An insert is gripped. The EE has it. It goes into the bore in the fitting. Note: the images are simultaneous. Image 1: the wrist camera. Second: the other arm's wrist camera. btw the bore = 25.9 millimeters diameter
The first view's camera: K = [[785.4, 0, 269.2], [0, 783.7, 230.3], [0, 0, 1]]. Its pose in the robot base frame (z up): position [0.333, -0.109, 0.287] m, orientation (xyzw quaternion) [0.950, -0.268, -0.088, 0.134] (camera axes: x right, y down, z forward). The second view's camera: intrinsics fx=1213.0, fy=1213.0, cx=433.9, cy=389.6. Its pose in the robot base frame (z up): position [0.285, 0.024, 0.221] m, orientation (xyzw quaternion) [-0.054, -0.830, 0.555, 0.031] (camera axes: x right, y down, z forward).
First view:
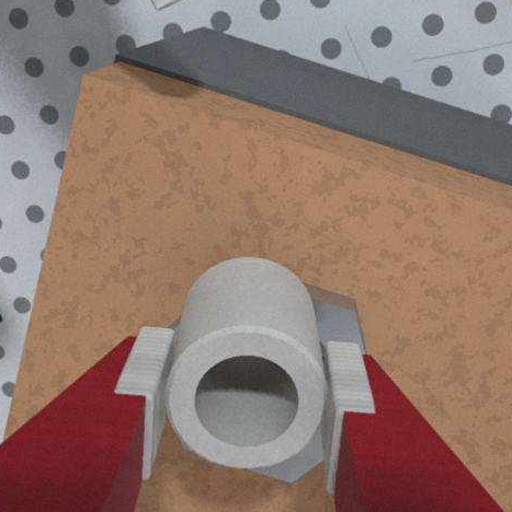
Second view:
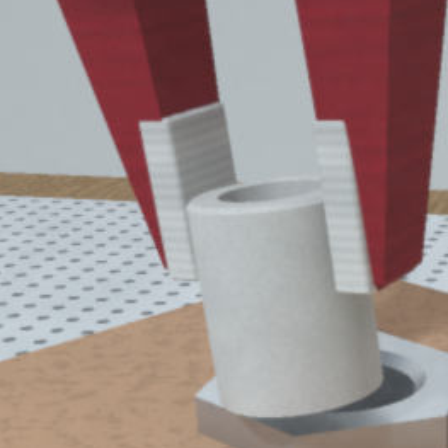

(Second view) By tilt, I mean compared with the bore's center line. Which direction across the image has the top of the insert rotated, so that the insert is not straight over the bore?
Left
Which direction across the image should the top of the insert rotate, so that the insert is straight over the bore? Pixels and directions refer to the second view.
Right
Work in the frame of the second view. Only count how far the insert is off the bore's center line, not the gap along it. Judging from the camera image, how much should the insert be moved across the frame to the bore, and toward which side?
6.1 mm toward the right
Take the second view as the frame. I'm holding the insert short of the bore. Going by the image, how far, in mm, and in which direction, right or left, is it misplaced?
6.1 mm, left
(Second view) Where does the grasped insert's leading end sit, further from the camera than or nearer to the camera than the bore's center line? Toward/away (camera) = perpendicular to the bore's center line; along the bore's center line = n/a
nearer
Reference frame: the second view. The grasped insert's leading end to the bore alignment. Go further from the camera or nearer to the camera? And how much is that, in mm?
further, 15.5 mm
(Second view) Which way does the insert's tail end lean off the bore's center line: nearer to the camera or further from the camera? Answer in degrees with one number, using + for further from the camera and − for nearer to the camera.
4
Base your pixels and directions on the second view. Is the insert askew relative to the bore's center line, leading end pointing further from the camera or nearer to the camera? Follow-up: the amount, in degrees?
nearer, 4°
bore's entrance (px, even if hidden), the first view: (265, 383)
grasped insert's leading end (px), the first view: (248, 319)
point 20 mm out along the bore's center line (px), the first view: (254, 436)
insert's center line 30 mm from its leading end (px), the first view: (246, 399)
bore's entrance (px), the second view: (339, 377)
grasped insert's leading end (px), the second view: (301, 387)
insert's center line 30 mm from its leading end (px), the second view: (273, 197)
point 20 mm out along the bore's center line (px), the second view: (334, 264)
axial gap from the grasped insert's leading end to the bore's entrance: 4.9 mm
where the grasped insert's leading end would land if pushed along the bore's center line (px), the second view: (303, 416)
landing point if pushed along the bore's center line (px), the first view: (251, 309)
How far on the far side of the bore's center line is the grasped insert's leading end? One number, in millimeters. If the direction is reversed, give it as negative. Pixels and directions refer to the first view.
-15.4
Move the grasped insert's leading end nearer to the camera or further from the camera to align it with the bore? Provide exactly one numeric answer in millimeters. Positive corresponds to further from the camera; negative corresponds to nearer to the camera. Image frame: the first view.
15.4
